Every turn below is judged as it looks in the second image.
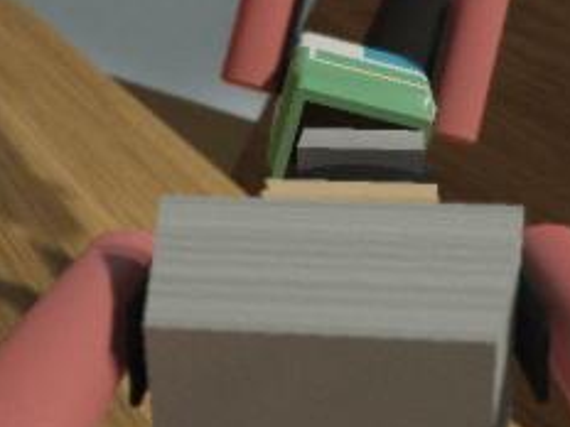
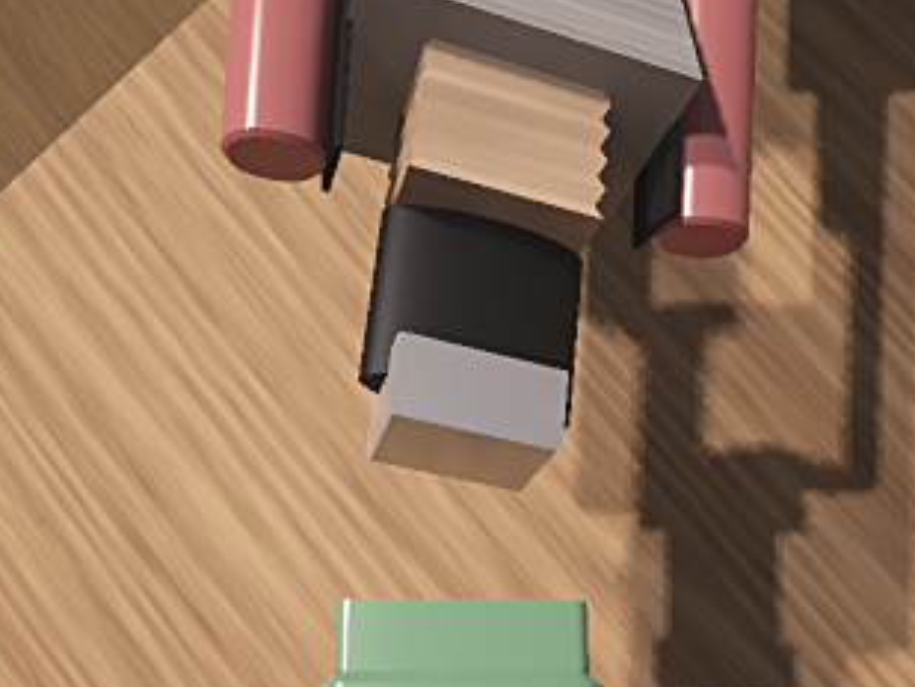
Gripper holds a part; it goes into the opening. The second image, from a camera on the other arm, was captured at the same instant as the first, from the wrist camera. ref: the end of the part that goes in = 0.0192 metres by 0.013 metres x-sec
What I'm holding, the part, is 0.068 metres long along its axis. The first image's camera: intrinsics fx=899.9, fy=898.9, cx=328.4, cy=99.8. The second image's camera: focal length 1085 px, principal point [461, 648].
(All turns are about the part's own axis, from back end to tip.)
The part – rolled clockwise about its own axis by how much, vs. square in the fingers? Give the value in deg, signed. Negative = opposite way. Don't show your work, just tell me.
0
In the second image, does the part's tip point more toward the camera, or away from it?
Toward
